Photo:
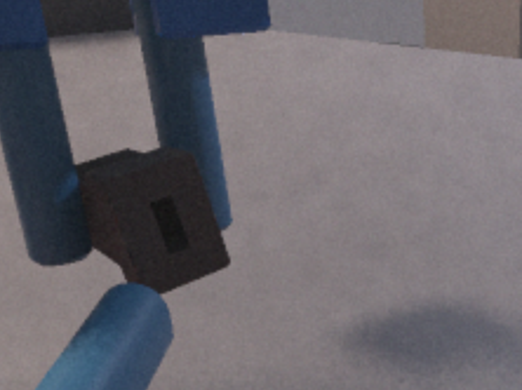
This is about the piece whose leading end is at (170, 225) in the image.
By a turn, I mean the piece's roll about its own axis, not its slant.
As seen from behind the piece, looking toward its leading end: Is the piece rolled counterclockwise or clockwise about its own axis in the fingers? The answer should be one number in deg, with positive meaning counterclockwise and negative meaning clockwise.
-9.5
